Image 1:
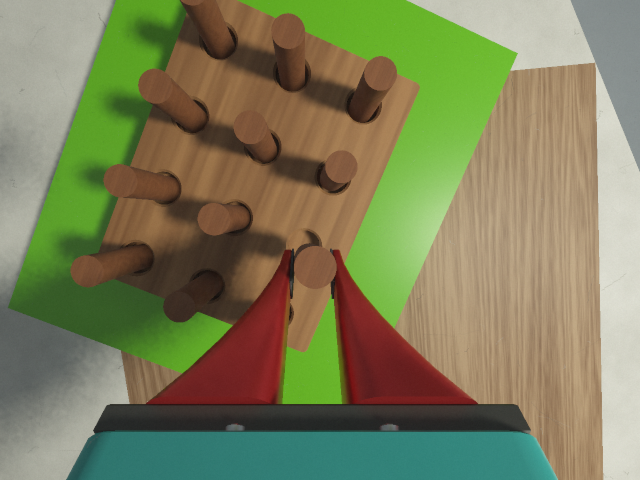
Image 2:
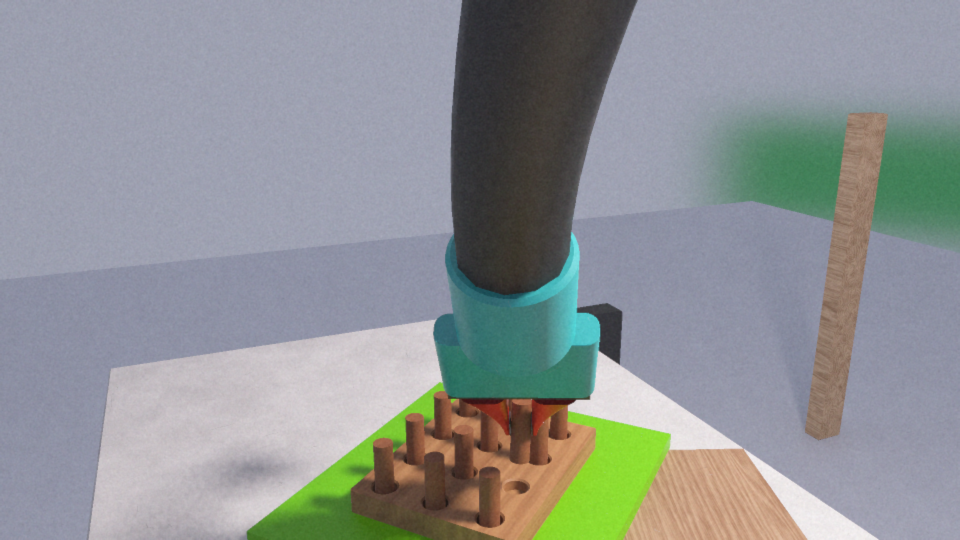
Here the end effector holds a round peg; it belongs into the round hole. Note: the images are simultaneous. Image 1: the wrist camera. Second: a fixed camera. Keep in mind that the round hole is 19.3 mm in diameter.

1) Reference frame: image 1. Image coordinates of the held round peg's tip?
x=309, y=257

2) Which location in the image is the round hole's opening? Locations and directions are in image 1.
x=304, y=246

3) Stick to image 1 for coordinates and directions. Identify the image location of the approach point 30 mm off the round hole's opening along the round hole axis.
x=303, y=253

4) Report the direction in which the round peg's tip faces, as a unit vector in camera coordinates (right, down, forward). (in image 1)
[-0.06, 0.01, 1.00]

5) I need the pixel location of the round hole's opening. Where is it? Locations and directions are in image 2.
x=515, y=486

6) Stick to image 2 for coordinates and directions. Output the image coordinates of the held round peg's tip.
x=519, y=459

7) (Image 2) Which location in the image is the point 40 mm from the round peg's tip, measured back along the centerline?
x=521, y=409

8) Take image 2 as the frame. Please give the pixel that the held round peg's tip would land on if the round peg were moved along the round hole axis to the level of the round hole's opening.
x=519, y=488

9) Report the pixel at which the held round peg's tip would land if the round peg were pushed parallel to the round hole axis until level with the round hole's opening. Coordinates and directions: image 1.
x=308, y=251

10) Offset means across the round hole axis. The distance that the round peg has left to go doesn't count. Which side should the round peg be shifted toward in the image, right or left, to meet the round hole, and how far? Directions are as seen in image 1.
Left, 2.6 mm

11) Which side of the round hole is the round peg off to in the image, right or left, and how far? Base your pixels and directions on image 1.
Right, 2.6 mm

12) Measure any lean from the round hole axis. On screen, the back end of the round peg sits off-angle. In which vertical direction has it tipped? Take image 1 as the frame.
Up

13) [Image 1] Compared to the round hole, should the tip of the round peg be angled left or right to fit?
Right.

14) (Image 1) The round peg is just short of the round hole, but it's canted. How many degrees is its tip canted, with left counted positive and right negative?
+2°

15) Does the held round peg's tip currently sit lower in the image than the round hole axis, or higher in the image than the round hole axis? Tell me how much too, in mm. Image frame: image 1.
lower, 2.8 mm

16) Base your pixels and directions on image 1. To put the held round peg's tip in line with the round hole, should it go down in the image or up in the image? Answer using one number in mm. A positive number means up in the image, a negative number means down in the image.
+2.8
